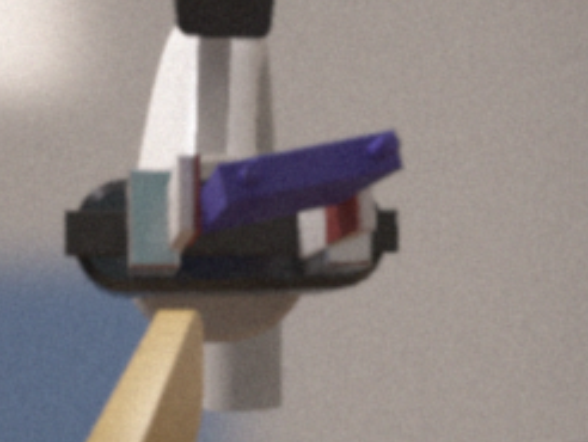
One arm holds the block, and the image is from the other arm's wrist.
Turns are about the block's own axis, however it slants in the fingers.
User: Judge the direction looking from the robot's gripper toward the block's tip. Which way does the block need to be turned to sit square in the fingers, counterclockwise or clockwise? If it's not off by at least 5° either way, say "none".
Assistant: Counterclockwise
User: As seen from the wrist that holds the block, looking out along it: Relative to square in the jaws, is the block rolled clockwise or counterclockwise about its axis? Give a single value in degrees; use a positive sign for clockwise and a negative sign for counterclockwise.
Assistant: 11.6
